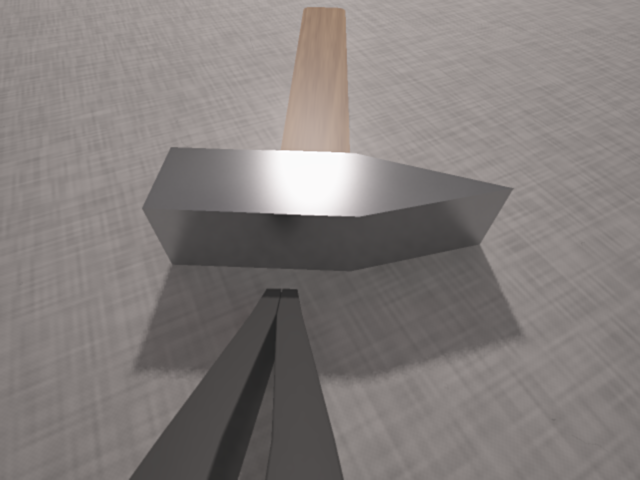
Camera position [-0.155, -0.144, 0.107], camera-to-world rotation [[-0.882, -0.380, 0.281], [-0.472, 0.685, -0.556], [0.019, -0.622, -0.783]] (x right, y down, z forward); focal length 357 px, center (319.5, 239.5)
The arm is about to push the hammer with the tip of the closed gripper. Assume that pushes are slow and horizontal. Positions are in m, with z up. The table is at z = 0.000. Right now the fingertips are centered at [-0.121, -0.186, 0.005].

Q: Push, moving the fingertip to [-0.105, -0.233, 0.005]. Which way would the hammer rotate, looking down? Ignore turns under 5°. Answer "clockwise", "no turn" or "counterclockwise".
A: no turn
